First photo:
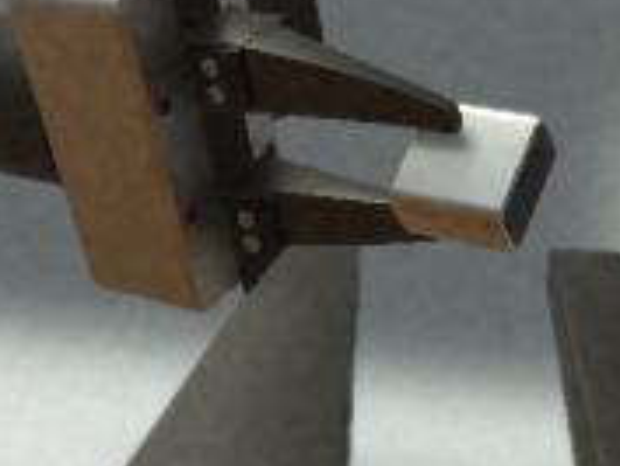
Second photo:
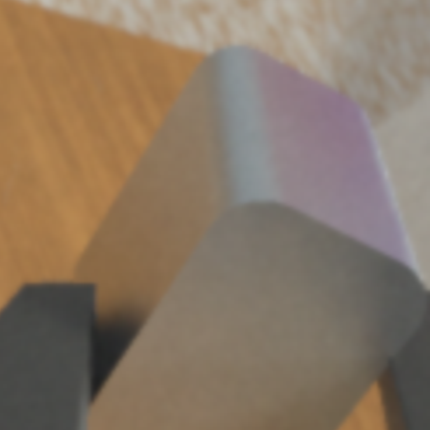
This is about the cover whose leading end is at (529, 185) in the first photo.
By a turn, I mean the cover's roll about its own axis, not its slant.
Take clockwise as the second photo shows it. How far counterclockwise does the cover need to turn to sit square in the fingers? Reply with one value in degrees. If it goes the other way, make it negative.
28.3
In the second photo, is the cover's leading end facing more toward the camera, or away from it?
away
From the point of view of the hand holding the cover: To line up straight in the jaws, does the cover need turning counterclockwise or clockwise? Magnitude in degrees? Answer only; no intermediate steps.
28.3 degrees counterclockwise
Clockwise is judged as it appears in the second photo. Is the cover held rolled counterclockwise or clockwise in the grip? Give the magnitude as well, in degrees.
28.3 degrees clockwise
